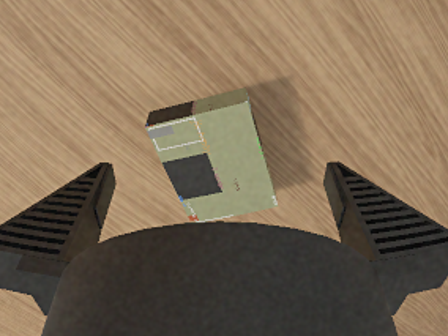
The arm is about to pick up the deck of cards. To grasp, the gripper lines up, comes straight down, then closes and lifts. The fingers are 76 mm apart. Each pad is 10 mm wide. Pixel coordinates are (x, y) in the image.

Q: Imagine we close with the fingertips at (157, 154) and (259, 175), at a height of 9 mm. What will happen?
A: A finger hits the deck of cards on the way in.
